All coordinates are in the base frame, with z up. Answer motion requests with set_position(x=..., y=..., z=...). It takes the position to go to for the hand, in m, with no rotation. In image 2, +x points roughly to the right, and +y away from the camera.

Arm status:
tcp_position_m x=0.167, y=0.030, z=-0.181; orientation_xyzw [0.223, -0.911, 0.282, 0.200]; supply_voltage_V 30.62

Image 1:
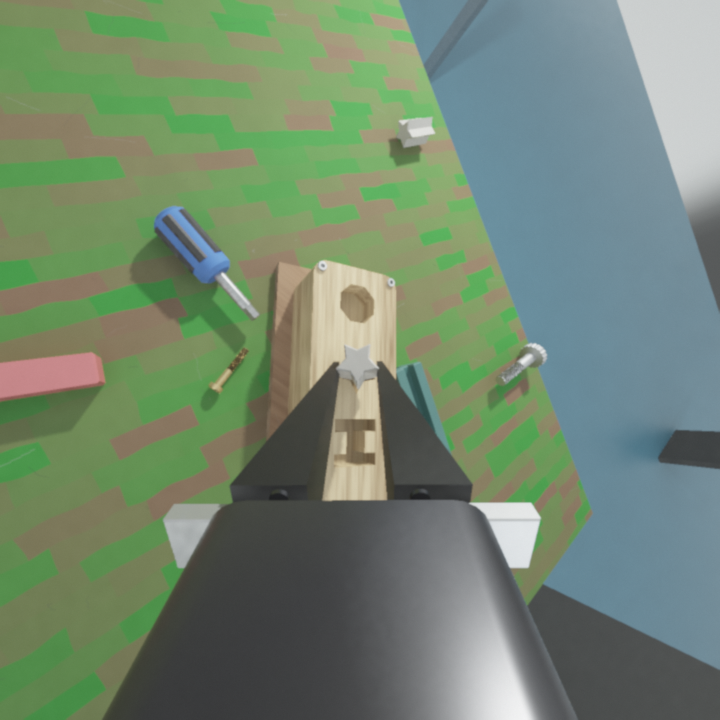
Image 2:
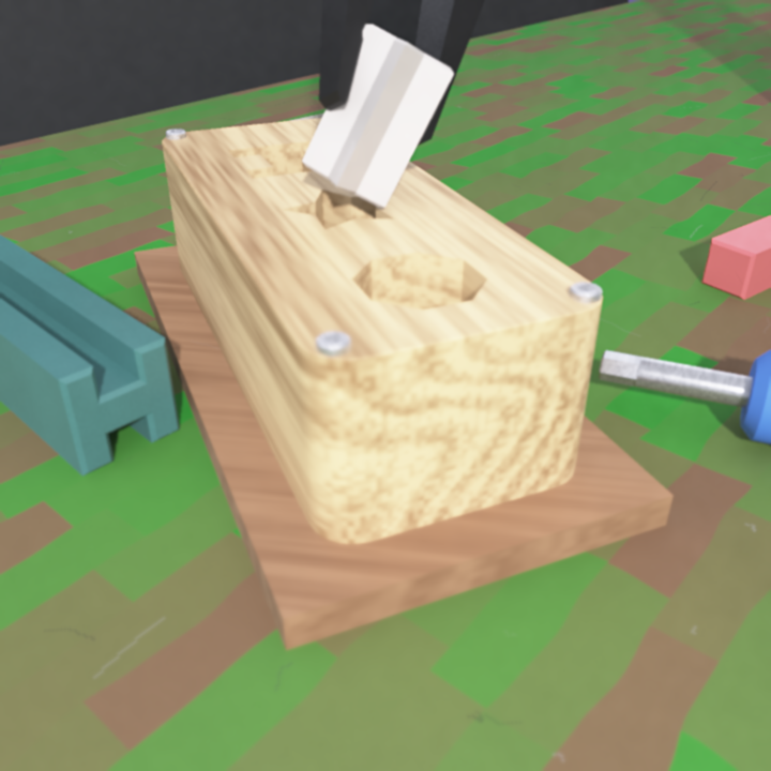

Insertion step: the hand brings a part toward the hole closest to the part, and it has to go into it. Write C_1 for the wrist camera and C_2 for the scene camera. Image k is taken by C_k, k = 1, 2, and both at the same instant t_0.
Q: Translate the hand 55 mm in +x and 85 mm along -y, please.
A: set_position(x=0.222, y=-0.055, z=-0.181)

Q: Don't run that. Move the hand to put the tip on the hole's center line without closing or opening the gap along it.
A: set_position(x=0.166, y=0.028, z=-0.181)
